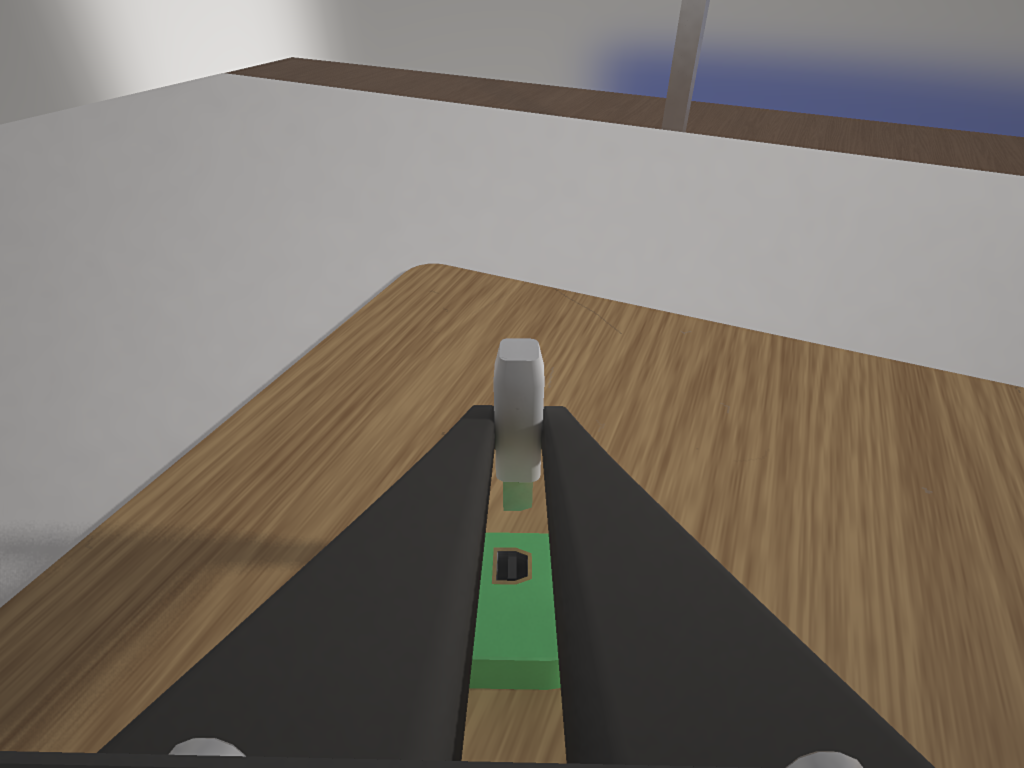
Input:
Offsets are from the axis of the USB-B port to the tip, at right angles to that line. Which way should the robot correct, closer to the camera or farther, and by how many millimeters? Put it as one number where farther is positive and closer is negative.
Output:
-11.8 mm
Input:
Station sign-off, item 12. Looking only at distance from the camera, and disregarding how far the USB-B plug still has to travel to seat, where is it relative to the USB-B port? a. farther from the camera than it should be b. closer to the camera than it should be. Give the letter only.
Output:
a
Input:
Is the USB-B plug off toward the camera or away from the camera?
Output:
away from the camera
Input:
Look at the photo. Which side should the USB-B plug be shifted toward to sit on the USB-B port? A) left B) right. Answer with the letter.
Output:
A
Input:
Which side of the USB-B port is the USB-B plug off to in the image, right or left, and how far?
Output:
Right, 1.3 mm
